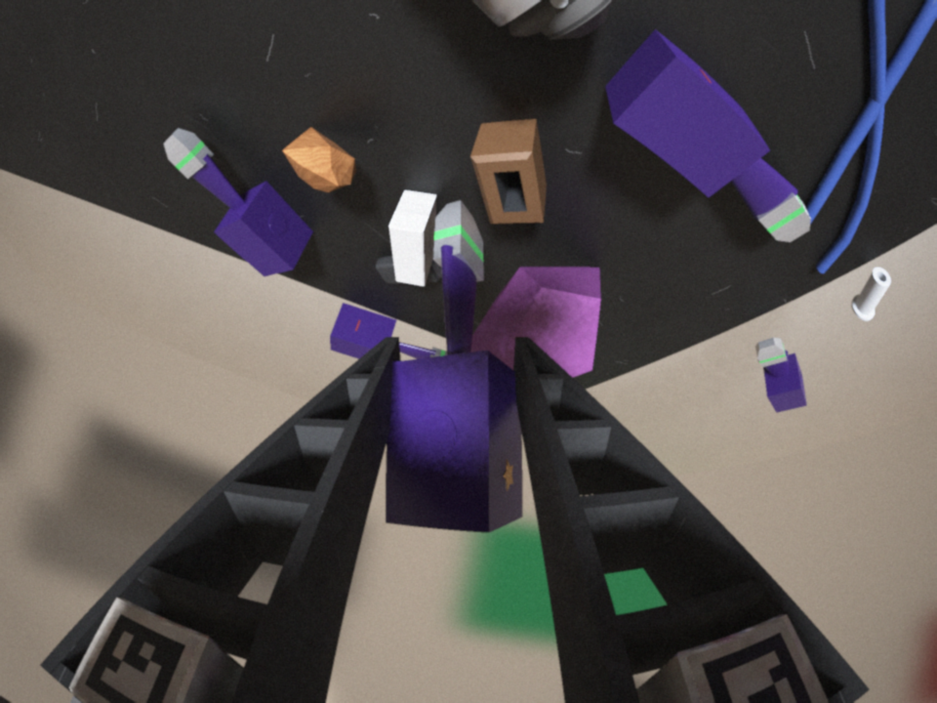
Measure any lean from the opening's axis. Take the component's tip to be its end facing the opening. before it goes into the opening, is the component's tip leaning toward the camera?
yes
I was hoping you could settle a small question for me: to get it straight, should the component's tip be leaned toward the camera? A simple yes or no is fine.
No
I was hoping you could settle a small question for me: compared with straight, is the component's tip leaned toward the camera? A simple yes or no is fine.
Yes
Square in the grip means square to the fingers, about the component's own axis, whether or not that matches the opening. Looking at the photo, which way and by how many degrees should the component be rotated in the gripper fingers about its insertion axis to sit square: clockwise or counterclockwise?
clockwise, 23°
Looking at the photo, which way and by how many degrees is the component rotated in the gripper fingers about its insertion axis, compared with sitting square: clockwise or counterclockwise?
counterclockwise, 23°
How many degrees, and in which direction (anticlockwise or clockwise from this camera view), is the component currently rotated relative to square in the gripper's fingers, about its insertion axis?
23°, anticlockwise
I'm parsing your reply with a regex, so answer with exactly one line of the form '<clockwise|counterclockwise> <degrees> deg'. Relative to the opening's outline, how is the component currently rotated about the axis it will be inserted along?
counterclockwise 8 deg
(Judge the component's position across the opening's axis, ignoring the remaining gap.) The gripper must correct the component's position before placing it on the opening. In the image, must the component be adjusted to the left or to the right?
To the right
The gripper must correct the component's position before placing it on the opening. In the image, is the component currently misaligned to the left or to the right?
To the left
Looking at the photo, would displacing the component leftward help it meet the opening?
No
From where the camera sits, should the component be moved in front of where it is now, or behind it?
in front
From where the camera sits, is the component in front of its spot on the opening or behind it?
behind
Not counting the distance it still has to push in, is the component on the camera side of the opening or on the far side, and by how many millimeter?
On the far side, 4.6 mm.
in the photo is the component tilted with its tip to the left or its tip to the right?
left
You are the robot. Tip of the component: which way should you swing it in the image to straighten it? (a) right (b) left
a
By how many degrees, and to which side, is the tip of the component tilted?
11° to the left
